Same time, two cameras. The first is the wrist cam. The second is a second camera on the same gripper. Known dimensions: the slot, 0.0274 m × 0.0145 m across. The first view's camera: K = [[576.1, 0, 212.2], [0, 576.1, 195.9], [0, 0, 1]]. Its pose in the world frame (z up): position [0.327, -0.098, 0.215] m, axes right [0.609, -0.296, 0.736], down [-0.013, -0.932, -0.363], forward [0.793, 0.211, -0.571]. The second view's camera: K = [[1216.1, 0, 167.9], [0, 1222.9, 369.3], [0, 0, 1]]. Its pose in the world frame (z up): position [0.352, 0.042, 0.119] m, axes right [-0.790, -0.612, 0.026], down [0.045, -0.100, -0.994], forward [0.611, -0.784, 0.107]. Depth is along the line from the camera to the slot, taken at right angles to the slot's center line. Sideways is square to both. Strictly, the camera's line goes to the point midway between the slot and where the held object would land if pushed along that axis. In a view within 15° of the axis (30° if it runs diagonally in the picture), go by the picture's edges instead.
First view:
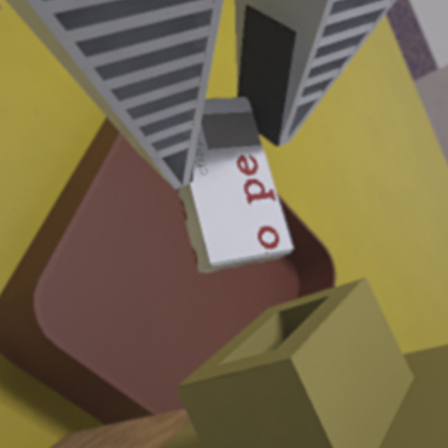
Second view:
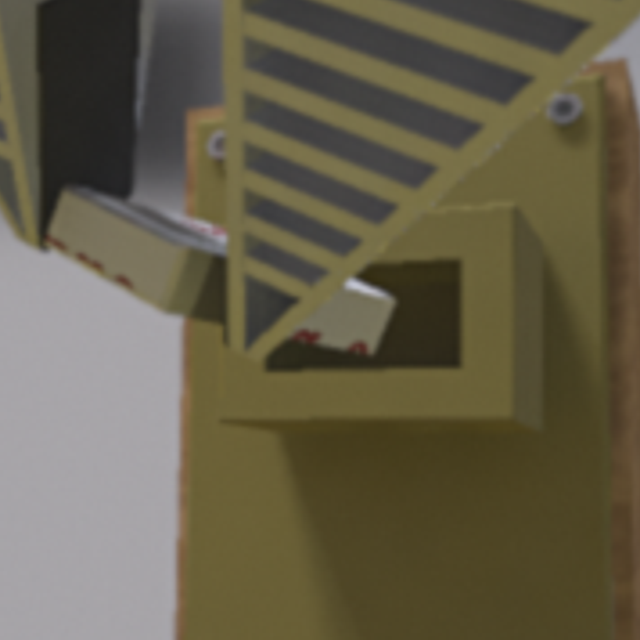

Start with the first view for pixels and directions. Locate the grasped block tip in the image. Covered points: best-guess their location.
(246, 262)

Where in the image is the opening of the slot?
(277, 328)

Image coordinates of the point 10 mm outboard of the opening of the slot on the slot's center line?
(257, 285)

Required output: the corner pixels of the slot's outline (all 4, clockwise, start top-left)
(218, 364), (277, 311), (329, 295), (276, 349)

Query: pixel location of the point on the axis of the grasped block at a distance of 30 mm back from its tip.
(212, 136)

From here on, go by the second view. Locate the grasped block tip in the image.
(325, 297)

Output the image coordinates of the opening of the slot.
(359, 316)

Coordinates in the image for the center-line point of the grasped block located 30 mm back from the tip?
(162, 257)

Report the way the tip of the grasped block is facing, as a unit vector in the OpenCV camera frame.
[0.67, 0.10, 0.74]

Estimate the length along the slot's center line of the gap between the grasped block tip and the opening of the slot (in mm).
15.3 mm

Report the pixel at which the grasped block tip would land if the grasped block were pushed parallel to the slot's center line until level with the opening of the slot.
(359, 316)

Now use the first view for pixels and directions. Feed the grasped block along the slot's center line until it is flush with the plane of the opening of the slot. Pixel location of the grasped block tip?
(277, 328)

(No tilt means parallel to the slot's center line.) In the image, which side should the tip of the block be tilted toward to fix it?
Right

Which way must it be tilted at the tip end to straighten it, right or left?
right

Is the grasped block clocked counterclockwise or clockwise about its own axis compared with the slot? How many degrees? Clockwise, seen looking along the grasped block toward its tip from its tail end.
Clockwise, 27°

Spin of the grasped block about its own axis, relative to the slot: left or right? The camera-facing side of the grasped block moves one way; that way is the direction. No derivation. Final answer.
Left

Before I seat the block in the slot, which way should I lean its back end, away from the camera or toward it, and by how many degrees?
Toward the camera, by 14 degrees.

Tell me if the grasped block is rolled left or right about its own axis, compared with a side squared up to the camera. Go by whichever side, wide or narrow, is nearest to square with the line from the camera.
Right
